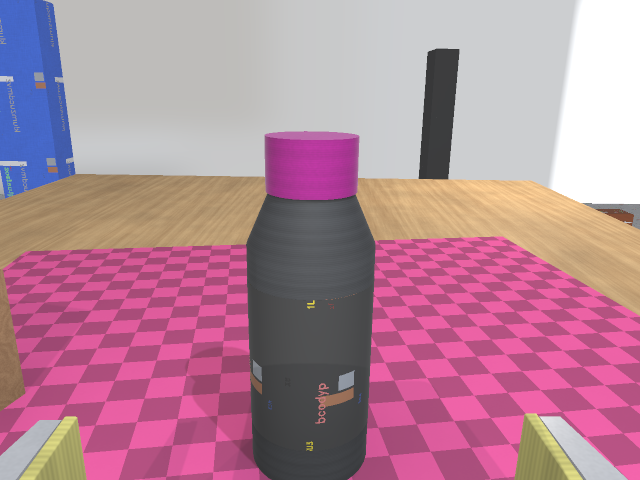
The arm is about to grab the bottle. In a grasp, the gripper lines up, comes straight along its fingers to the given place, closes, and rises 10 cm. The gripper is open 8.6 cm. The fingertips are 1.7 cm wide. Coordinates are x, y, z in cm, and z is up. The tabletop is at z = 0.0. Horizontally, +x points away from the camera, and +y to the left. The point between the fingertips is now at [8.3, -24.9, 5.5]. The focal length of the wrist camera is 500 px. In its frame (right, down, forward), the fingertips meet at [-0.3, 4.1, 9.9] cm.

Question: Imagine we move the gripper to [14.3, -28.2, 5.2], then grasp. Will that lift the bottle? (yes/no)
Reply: no

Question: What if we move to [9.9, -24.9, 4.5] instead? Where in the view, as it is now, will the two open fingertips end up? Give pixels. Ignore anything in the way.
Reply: [120, 437] and [487, 434]

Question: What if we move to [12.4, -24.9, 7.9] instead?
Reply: [143, 263] and [470, 264]
